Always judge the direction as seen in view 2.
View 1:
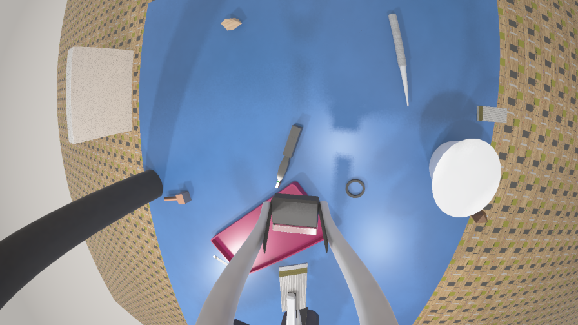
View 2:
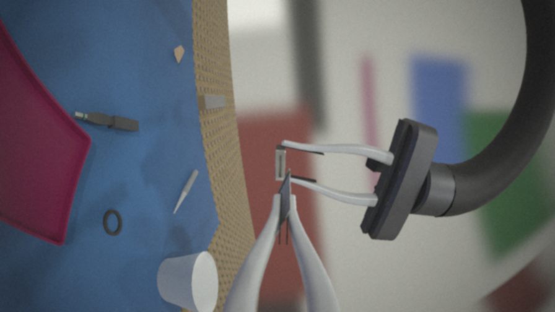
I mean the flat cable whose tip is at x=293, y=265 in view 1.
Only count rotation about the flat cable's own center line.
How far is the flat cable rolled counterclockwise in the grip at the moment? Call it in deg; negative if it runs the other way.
-23
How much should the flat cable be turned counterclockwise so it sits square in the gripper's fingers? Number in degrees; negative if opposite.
+23
